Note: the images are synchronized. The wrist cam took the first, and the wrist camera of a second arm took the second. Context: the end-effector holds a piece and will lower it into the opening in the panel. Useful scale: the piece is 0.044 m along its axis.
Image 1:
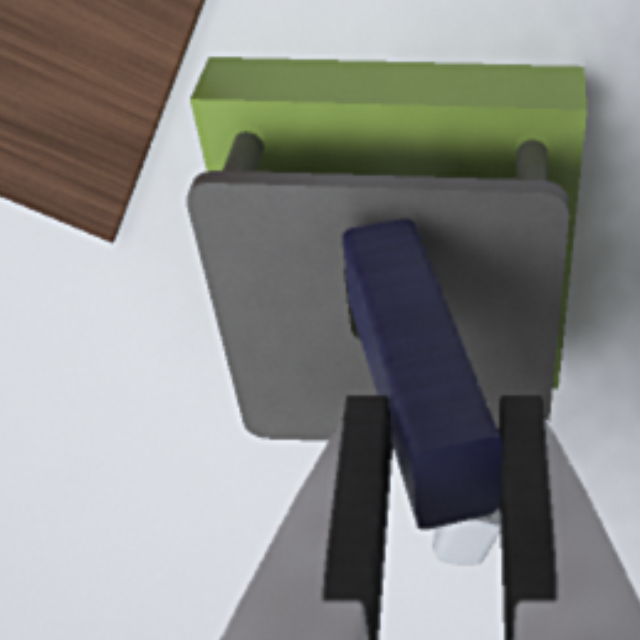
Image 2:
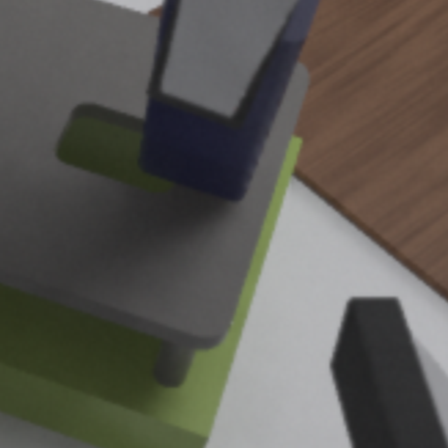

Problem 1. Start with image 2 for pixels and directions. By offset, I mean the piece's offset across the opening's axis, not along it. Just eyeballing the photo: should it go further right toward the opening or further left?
It should go further left.
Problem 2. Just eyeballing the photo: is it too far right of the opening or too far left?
It's too far right.
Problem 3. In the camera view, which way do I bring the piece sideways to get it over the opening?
To the left
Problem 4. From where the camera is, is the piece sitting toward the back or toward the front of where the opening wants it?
front
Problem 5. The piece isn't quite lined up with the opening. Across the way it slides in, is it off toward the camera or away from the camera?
toward
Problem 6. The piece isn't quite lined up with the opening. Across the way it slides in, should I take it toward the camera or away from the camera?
away
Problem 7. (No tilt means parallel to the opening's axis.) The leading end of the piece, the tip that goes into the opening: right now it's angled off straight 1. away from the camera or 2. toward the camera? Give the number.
1
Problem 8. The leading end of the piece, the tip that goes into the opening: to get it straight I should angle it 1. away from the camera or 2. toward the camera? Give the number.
2
